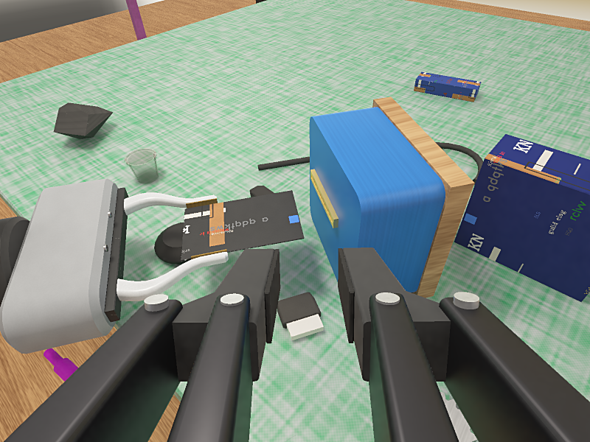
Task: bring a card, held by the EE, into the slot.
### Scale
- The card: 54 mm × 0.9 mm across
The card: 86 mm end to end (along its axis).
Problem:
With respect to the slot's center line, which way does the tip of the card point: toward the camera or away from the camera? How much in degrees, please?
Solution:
6° toward
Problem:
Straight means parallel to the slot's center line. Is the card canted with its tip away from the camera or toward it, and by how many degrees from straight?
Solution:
Tip toward the camera, 6°
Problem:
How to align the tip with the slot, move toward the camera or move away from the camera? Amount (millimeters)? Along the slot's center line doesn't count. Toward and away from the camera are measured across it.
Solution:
Can't tell exactly from this view: probably between 4.0 mm toward and 10.0 mm away. A closer look or another angle would help.
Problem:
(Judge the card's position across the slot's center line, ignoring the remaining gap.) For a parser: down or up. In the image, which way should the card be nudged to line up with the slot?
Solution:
up
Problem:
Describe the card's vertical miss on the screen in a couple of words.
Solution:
Too far down
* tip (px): x=297, y=212
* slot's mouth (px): x=321, y=197
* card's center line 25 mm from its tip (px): x=264, y=218
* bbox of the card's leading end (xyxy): [292, 191, 304, 237]
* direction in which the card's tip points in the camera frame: [0.98, -0.18, 0.05]
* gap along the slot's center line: 20.3 mm
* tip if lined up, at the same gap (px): x=295, y=201
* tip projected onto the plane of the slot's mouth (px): x=324, y=207
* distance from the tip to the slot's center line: 9.1 mm
